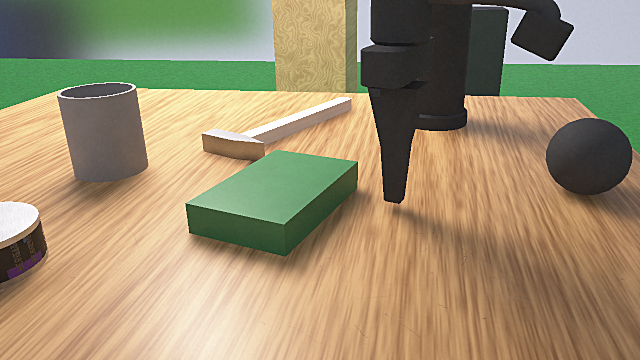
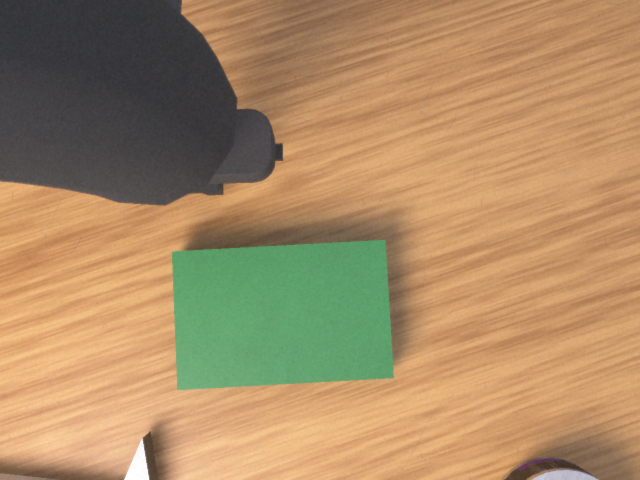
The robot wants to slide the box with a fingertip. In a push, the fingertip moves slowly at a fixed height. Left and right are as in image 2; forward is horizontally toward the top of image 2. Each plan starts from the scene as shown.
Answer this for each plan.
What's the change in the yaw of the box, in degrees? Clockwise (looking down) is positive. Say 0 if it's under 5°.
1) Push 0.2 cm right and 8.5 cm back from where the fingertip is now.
-23
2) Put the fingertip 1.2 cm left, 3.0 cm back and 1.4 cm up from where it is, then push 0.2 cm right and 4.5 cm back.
-16
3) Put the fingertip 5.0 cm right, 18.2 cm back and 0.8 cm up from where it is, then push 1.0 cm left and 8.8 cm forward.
6
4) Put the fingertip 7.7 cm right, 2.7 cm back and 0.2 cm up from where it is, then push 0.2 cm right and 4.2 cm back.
15
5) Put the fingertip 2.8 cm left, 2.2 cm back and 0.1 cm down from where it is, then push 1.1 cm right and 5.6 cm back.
-18
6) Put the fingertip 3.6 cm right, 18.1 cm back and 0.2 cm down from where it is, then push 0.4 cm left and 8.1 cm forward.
14
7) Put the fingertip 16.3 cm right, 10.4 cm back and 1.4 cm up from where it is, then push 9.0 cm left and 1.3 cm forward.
0
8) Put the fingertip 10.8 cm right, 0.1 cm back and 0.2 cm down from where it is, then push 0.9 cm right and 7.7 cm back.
22
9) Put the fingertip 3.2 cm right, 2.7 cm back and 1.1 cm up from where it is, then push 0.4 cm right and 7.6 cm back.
-15
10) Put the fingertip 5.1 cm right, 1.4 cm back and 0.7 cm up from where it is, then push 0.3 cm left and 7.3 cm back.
0
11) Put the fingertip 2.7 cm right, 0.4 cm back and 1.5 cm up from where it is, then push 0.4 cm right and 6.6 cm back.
-8
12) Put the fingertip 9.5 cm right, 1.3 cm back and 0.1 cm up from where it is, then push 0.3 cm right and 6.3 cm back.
21
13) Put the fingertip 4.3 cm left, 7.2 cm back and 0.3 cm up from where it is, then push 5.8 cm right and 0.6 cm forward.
10
